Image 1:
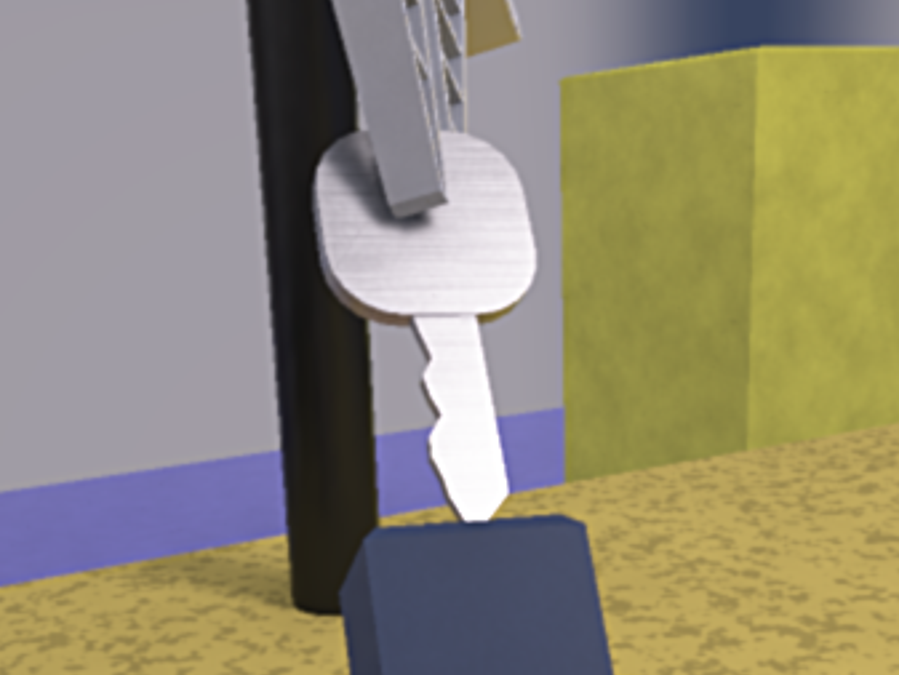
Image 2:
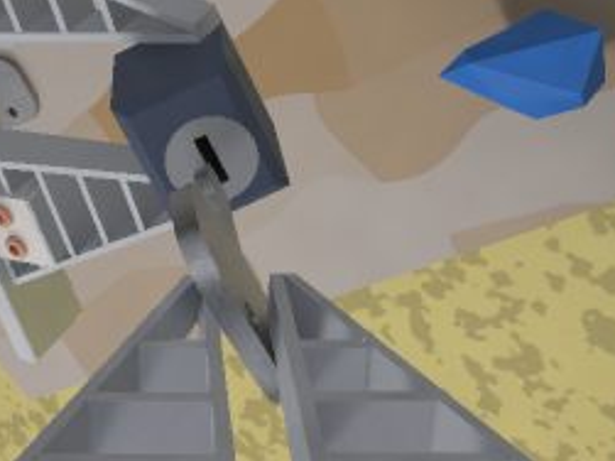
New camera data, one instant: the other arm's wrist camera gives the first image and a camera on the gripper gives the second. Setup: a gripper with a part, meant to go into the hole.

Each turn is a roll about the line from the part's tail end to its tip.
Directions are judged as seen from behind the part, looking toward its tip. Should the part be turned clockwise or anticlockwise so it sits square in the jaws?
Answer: Clockwise
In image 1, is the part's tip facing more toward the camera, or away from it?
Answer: Toward
